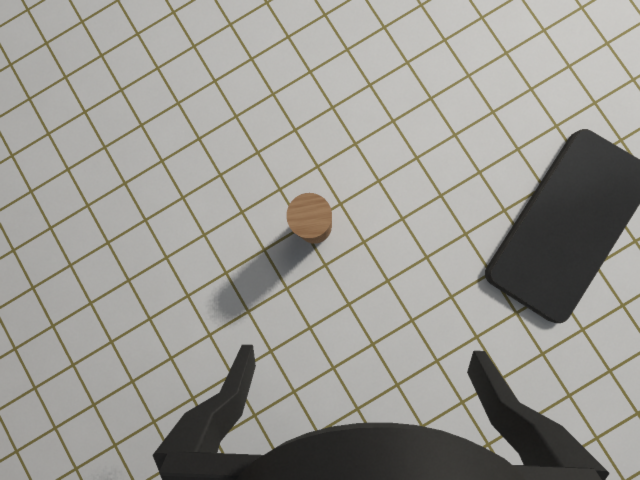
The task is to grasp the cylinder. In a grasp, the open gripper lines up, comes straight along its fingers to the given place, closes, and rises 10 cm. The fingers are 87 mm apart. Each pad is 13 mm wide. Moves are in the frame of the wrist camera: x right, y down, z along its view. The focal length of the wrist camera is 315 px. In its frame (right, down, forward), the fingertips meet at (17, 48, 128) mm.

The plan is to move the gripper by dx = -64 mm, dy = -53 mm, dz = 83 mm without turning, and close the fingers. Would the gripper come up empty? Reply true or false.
true

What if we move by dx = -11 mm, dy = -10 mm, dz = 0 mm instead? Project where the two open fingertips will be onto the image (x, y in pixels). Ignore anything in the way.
(227, 331) and (441, 337)

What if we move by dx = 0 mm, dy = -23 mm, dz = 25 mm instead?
(265, 290) and (444, 294)
